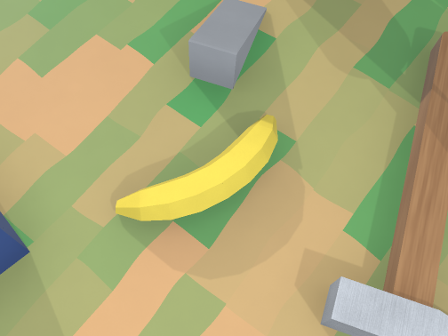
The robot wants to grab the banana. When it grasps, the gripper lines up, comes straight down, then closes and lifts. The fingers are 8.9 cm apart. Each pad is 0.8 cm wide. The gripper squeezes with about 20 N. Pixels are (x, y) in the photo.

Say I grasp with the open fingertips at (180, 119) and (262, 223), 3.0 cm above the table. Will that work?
No
